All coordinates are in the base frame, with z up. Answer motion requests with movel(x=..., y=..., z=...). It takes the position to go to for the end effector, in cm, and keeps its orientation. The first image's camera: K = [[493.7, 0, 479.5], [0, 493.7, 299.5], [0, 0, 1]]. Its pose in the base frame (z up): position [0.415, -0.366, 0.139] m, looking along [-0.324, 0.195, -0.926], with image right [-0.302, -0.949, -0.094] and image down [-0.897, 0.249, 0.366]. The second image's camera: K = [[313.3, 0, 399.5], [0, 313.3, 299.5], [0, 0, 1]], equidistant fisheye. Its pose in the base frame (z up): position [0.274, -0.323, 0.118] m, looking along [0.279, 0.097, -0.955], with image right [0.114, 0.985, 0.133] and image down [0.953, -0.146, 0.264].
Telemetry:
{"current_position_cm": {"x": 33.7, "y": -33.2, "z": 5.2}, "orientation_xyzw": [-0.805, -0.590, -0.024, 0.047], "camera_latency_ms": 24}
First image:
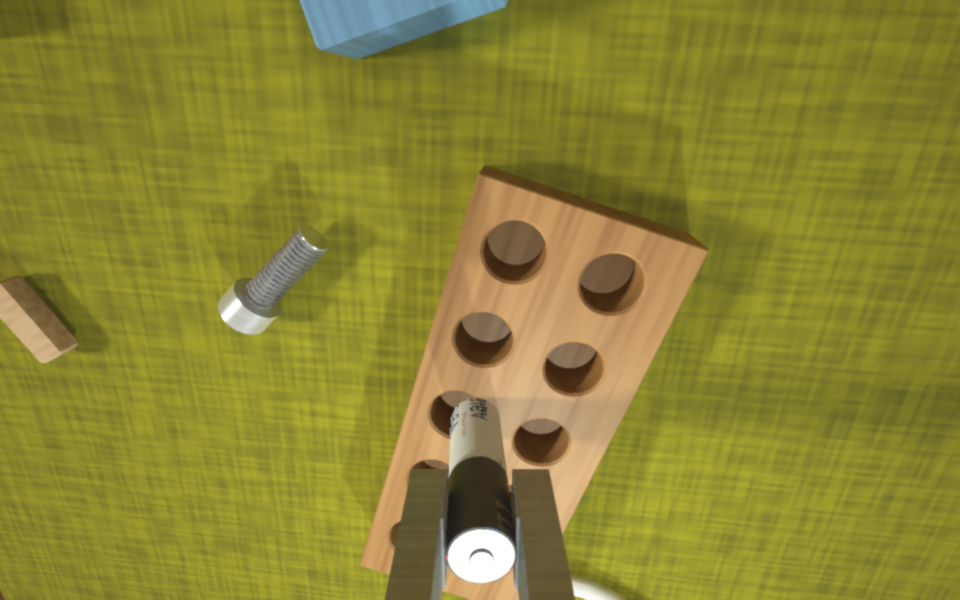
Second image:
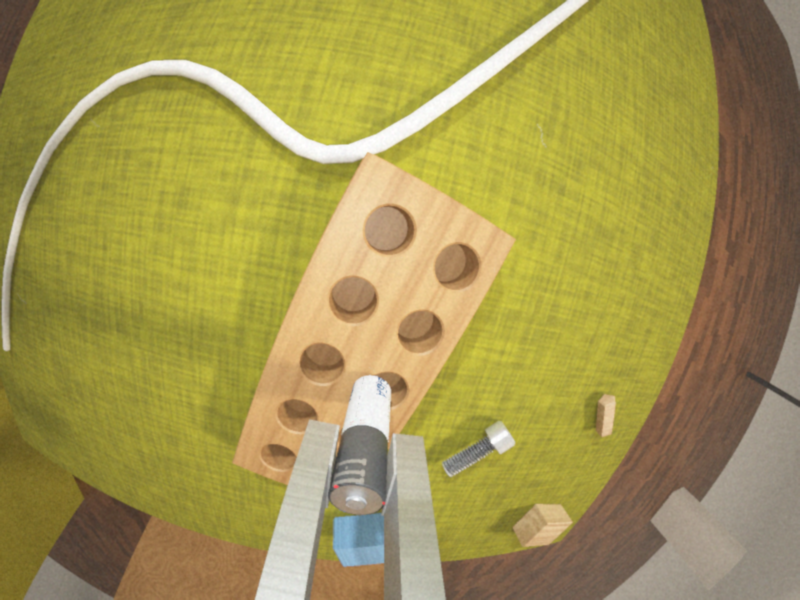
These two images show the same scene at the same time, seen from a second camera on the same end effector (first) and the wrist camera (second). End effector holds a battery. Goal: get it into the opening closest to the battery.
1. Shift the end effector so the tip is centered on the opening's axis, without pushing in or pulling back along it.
movel(x=33.9, y=-32.7, z=5.2)

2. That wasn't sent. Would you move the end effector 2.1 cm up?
movel(x=33.7, y=-33.2, z=7.3)
